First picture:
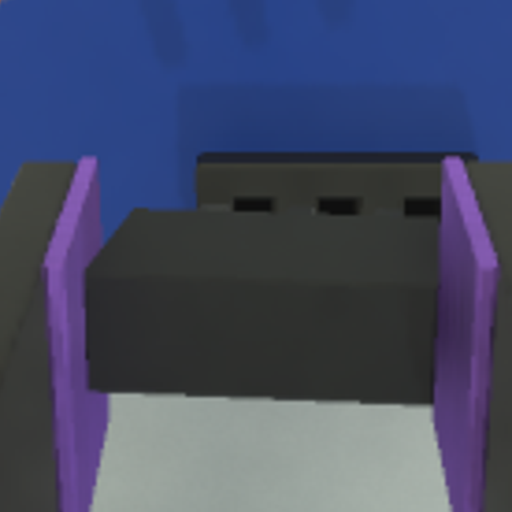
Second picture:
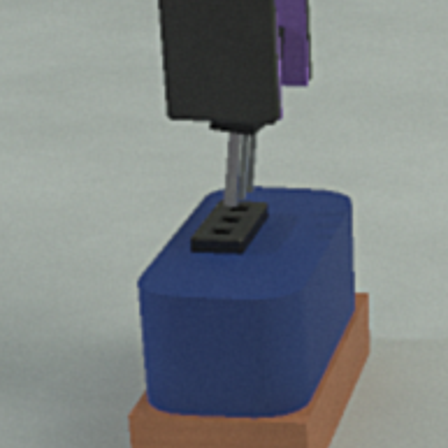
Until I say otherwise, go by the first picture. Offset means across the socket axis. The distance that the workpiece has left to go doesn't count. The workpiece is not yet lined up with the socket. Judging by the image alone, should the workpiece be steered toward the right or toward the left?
Toward the right
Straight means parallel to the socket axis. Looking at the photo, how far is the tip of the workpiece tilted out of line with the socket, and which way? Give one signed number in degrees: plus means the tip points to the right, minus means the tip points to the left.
5°
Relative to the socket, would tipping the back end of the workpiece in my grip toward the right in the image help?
Yes
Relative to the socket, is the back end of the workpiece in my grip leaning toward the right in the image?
No
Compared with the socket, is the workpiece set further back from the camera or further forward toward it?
Further forward
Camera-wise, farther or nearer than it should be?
Nearer
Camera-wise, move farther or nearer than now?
Farther
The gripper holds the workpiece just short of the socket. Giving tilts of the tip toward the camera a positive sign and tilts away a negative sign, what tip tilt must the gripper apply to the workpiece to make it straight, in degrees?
+7°
